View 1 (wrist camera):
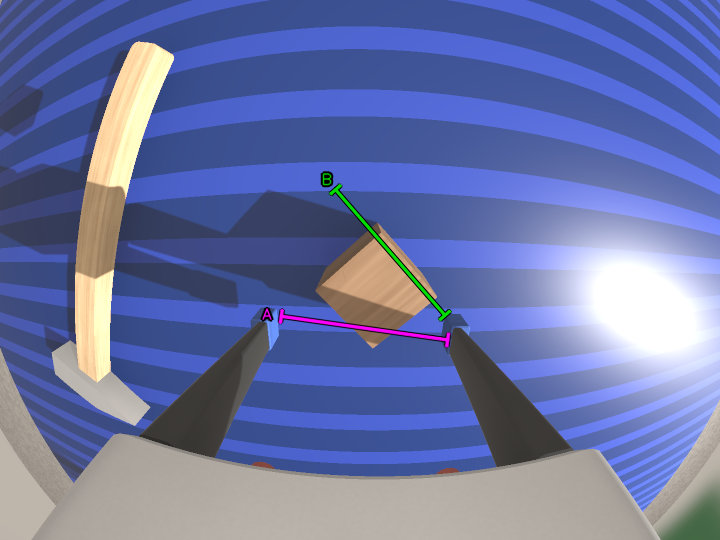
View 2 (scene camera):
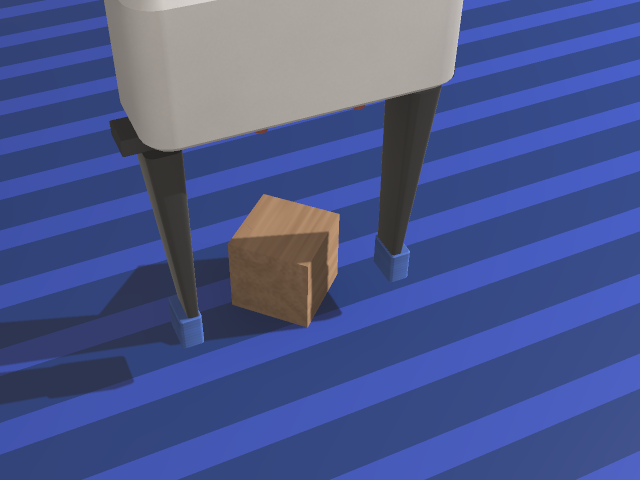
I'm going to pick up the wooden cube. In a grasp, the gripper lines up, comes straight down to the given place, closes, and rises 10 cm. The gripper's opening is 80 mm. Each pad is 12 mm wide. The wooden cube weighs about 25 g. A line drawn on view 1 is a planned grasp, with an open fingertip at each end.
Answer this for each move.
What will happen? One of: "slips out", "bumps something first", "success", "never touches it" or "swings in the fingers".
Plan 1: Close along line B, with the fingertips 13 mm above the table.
success
